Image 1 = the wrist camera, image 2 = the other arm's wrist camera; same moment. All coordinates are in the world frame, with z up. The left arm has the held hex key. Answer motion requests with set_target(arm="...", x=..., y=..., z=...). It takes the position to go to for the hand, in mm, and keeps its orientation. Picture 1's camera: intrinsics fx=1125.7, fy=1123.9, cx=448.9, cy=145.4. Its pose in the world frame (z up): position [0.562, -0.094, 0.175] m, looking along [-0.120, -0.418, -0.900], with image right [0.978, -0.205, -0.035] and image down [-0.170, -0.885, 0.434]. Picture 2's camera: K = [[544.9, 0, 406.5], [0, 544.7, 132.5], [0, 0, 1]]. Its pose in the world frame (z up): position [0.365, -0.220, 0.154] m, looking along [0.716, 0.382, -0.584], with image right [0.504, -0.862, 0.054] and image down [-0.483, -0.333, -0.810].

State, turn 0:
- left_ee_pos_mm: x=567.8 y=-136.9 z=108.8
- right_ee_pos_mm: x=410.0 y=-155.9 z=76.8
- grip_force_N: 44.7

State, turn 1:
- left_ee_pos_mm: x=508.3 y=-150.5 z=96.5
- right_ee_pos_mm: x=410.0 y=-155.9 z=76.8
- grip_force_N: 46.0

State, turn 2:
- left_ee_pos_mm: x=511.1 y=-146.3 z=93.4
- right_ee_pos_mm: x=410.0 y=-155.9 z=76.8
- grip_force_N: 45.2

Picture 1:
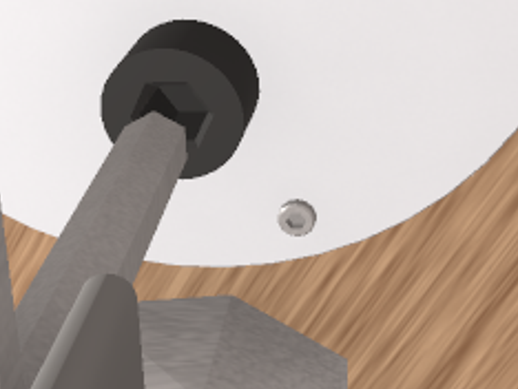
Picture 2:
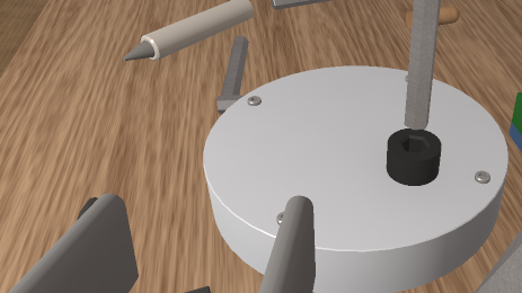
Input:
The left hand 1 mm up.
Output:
set_target(arm="left", x=511.1, y=-146.3, z=94.4)
